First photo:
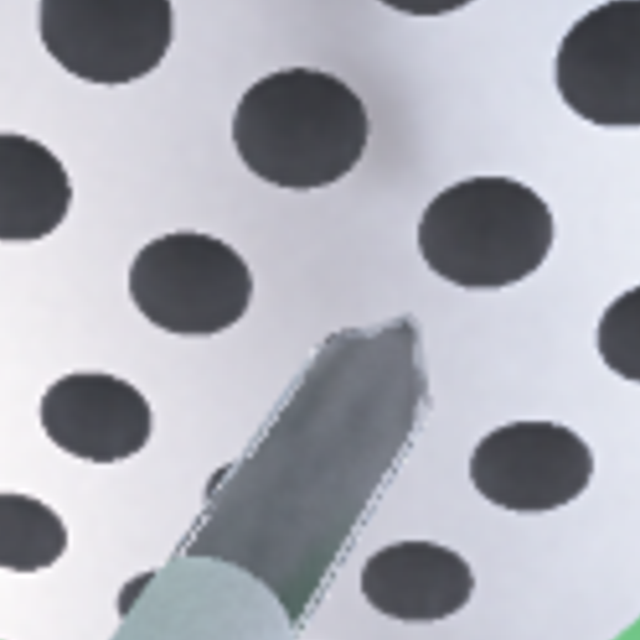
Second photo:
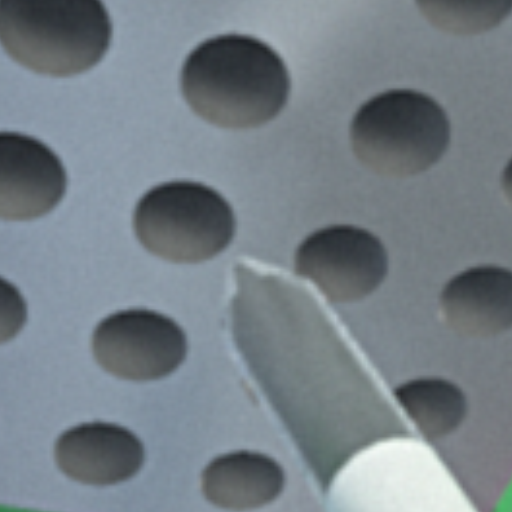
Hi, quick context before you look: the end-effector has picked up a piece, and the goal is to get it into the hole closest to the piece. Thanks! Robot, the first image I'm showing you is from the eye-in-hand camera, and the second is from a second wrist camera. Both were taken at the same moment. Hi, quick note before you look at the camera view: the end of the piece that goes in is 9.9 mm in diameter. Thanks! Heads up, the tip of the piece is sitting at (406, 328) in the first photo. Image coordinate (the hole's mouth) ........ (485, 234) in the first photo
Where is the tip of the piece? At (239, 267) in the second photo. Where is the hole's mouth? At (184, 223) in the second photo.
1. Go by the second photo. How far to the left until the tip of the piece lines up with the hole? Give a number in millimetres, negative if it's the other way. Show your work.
Tip at (239, 267), hole at (184, 223)
Gap along the axis ≈ 11.2 mm
Pushed straight in, it lands at (236, 203)
Its miss has a component of 52.4 px to the right
Scale that way ≈ 9.93 px/mm
Offset = 52.4 / 9.93 = 5.3 mm
=> 5.3
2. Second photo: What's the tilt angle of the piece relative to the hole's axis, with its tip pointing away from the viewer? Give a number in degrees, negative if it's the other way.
3
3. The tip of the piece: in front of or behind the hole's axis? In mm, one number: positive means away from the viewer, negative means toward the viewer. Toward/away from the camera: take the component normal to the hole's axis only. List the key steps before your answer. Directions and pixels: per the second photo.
The second photo: tip at (239, 267), hole at (184, 223)
The first photo: tip at (406, 328), hole at (485, 234)
Let g be the gap along the axis, d the offset away from the second photo's camera, and s the offset to the right in the second photo
s ≈ 5.3 mm
In the second photo it looks 4.1 mm out along the axis: 0.57 g + 0.82 d - 0.03 s = 4.1
In the first photo it looks 6.7 mm out along the axis: 0.55 g - 0.8 d - 0.26 s = 6.7
Solving: g = 11.1 mm, d = -2.5 mm
=> -2.5
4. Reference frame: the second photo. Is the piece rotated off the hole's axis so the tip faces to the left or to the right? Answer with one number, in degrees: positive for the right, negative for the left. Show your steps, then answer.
Tip at (239, 267)
30 mm back along its center line: (362, 456)
If it were straight, that would be at (250, 485)
The difference has a component of 113.0 px to the right
At about 12.26 px/mm, that's 113.0 / 12.26 = 9.2 mm
Its tail end leans asin(9.2 / 30) = 18° that way, so its tip points to the left
=> -18
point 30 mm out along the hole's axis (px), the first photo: (486, 483)
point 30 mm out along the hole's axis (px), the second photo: (184, 417)
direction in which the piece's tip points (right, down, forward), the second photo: [-0.48, -0.59, 0.65]
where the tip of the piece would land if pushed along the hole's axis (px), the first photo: (411, 245)
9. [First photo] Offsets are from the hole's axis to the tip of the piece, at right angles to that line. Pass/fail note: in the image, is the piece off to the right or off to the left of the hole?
Off to the left
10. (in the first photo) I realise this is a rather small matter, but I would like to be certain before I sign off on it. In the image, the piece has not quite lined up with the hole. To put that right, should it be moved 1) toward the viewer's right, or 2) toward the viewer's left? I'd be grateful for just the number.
1
